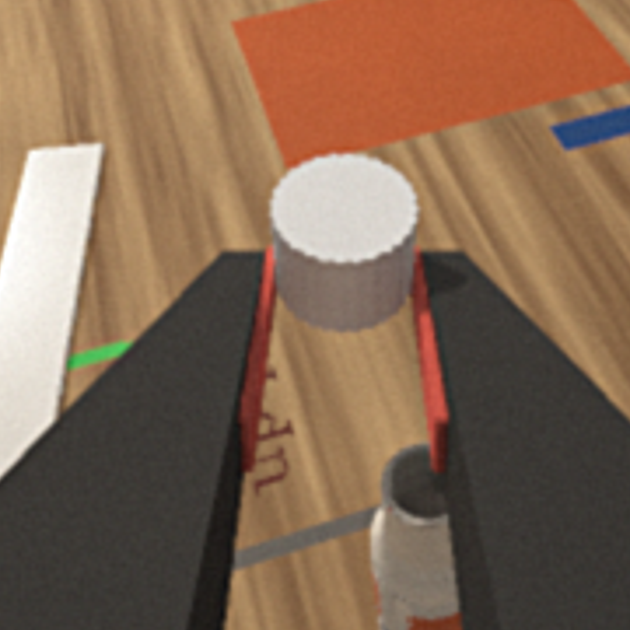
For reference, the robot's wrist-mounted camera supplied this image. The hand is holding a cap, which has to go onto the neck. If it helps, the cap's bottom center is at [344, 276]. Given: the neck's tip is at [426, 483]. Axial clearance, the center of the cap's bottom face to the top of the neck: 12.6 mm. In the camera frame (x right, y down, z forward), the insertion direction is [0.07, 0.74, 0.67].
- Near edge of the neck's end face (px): [430, 527]
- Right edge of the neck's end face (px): [472, 480]
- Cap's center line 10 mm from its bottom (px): [344, 227]
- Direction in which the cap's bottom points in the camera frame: [0.00, 0.73, 0.68]
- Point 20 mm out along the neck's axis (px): [422, 393]
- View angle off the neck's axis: 29°
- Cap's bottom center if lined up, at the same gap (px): [424, 429]
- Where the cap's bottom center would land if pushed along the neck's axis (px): [350, 333]
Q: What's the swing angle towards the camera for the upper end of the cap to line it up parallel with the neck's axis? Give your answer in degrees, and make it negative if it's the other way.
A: -1
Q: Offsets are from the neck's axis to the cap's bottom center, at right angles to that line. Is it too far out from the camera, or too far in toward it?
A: Too far out from the camera, 24 mm.
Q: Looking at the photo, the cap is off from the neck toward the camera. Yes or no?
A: No
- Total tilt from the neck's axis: 4°
